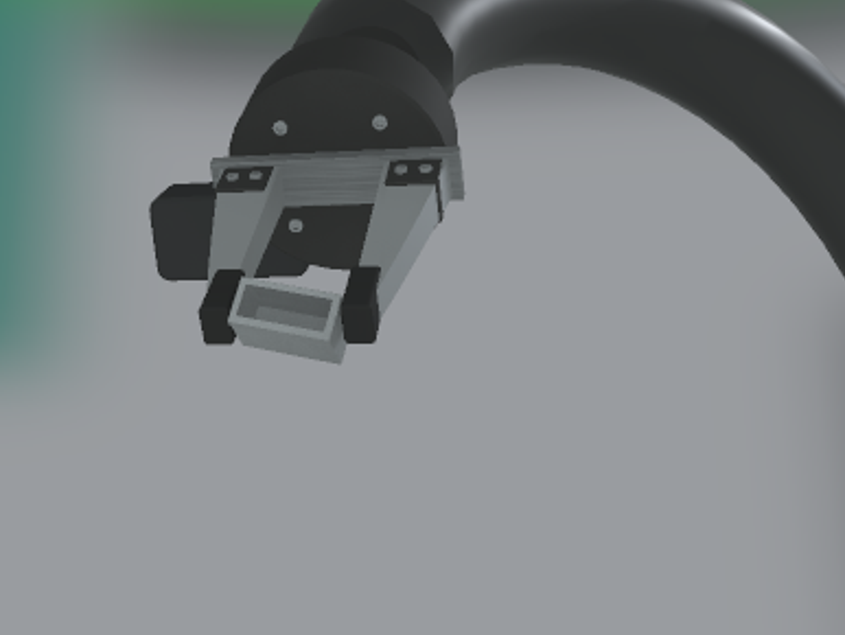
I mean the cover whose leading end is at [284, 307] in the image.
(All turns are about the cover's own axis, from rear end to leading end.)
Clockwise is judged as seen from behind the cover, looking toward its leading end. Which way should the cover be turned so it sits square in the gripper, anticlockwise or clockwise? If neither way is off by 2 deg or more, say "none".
Clockwise
